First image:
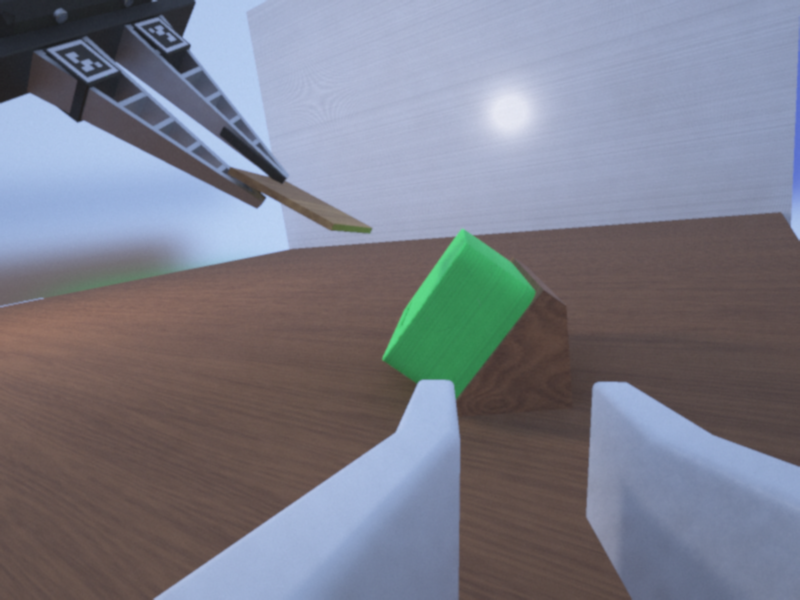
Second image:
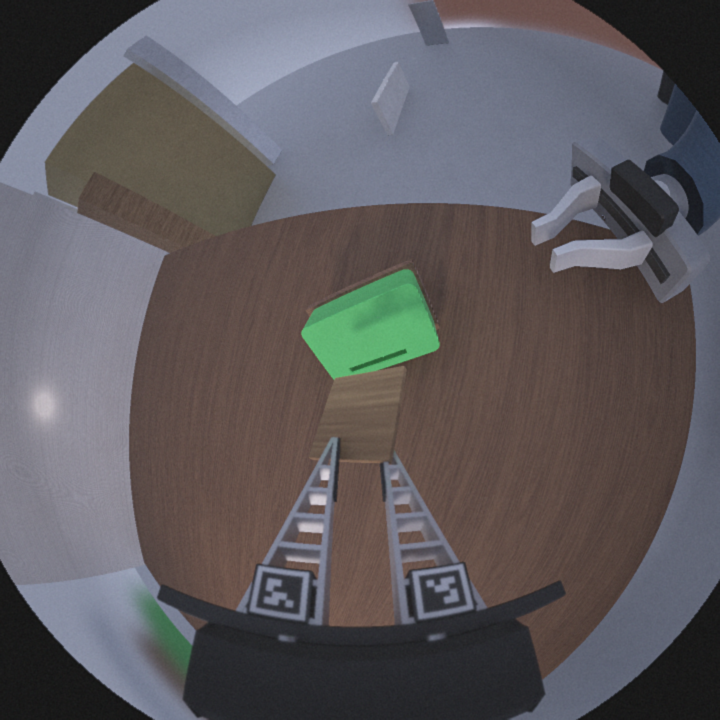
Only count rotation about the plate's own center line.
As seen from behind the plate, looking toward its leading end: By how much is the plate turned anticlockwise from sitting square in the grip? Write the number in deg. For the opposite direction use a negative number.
30
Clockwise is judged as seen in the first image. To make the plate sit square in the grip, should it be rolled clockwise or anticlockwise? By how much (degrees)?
Anticlockwise, 30°
